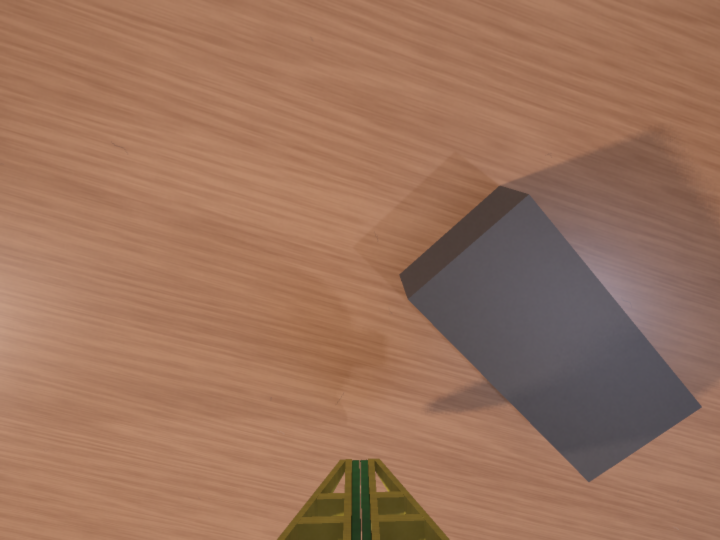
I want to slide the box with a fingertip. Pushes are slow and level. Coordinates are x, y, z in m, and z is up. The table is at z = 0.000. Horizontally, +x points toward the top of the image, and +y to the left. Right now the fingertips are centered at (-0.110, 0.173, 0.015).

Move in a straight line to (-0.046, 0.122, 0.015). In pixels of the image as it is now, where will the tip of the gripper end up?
(550, 270)

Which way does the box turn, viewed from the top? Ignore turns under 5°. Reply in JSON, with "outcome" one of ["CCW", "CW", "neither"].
{"outcome": "CW"}
